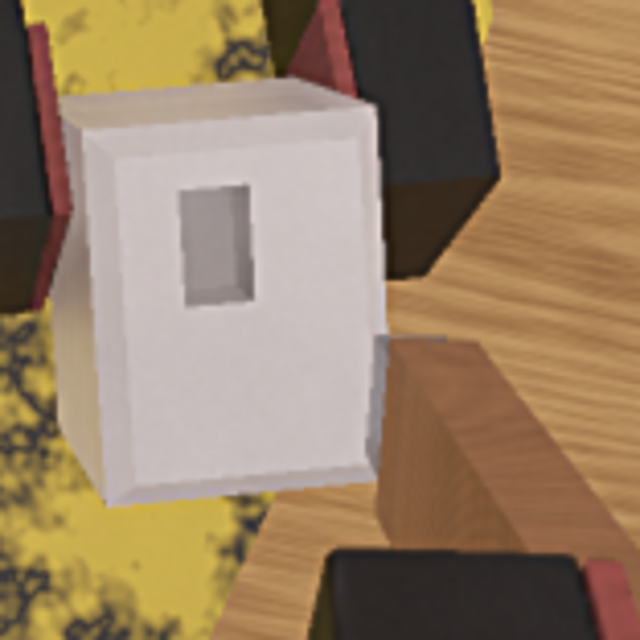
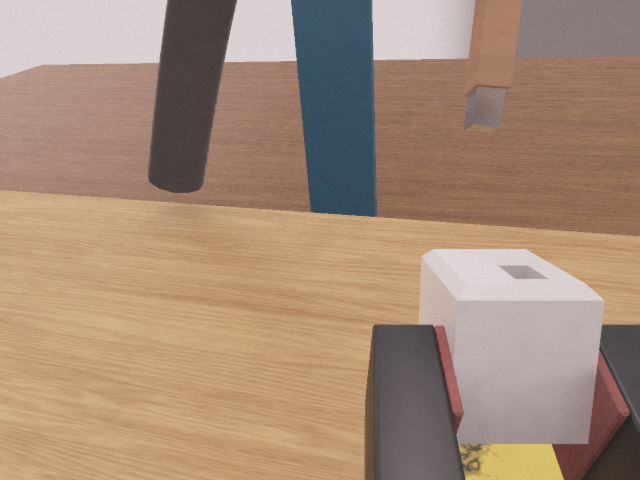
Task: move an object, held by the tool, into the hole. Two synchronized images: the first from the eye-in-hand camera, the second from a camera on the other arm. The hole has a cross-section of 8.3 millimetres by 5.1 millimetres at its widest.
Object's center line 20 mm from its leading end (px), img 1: (487, 528)
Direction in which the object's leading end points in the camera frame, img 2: [-0.10, 0.99, 0.10]
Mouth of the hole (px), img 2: (522, 271)
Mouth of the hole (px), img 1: (217, 246)
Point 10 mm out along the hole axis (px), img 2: (527, 209)
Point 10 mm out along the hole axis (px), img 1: (250, 271)
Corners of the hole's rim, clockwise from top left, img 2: (497, 265), (527, 265), (549, 279), (515, 279)
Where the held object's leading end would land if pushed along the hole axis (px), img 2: (473, 262)
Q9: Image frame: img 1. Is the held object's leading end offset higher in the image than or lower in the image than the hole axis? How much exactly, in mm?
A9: Lower, 5.3 mm
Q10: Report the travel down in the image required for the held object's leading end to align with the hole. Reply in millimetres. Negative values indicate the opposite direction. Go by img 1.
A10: -5.3
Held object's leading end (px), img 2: (481, 129)
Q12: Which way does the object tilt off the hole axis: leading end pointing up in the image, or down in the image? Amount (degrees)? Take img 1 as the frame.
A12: Up, 6°
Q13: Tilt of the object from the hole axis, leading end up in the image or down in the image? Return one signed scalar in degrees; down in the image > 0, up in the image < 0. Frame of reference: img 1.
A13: -6
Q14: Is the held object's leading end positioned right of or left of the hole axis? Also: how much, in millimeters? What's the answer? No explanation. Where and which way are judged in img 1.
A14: Right, 6.6 mm
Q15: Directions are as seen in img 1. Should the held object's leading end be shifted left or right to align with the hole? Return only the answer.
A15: Left
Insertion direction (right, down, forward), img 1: [-0.08, -0.11, 0.99]
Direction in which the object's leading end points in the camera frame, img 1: [0.01, -0.21, 0.98]
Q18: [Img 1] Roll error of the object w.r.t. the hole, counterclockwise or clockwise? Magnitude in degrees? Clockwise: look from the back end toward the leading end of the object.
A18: Clockwise, 6°
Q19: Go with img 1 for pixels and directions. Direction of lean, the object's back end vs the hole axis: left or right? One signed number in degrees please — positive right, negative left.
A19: -5
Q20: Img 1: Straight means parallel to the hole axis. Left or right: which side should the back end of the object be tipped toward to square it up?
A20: Right
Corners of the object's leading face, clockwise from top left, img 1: (373, 332), (444, 335), (434, 454), (363, 452)
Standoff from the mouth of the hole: 22.2 mm
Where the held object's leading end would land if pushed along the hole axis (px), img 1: (307, 319)
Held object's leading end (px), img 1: (403, 394)
